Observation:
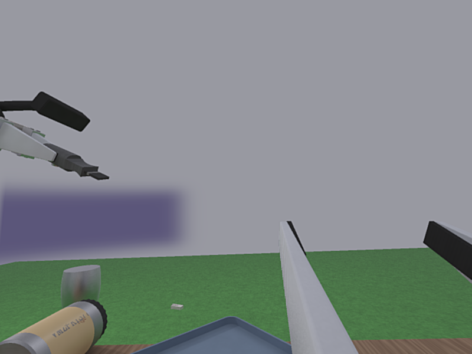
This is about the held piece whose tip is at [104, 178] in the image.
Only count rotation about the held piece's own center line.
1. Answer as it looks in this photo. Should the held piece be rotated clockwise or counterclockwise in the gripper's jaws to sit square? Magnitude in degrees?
15.5 degrees clockwise
